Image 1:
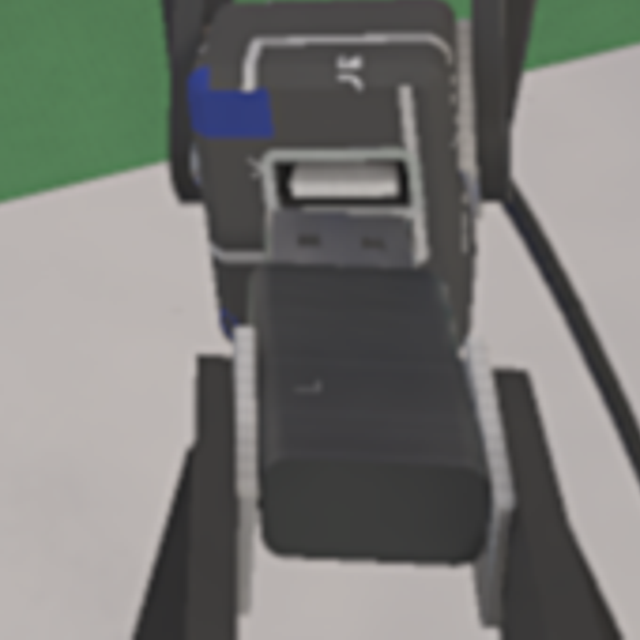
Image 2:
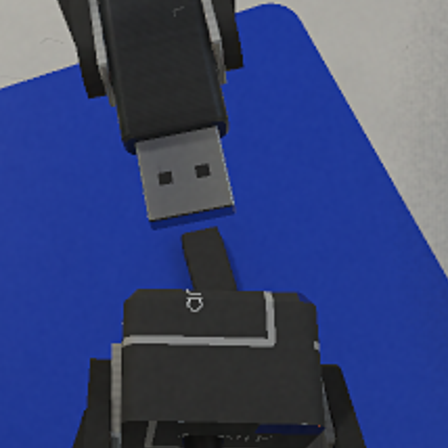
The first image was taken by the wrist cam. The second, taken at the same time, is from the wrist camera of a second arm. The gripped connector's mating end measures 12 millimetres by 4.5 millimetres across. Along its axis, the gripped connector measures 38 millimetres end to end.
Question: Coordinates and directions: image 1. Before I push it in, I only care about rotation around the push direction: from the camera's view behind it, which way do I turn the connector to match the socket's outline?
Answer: Counterclockwise
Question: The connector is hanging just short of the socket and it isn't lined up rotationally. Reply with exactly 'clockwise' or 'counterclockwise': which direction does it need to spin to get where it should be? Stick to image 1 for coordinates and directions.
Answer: counterclockwise
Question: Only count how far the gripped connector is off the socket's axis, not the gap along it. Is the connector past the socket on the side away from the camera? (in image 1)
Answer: No
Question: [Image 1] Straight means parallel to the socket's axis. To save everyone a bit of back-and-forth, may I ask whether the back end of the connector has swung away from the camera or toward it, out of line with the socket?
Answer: Toward
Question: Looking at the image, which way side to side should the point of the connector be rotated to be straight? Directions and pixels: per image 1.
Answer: Right
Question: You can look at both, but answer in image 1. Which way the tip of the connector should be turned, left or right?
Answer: It should be turned to the right.
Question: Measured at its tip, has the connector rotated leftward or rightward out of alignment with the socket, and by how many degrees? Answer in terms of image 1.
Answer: Leftward, 9°
